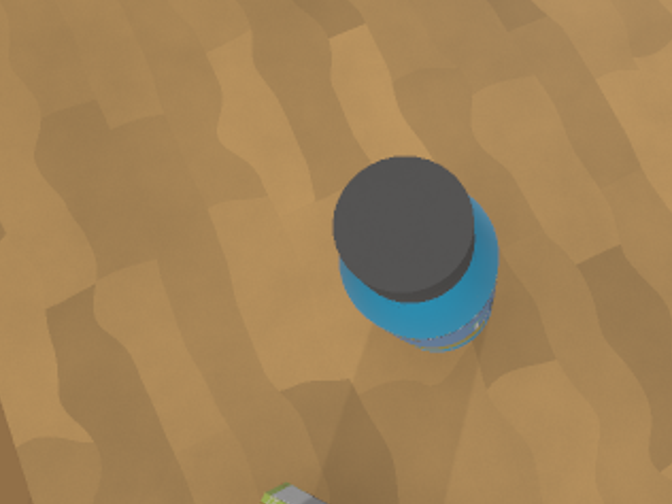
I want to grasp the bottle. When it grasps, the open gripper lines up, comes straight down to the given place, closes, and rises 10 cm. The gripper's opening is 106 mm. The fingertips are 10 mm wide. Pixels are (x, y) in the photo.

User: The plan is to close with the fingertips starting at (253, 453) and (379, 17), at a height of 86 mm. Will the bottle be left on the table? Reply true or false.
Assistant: true
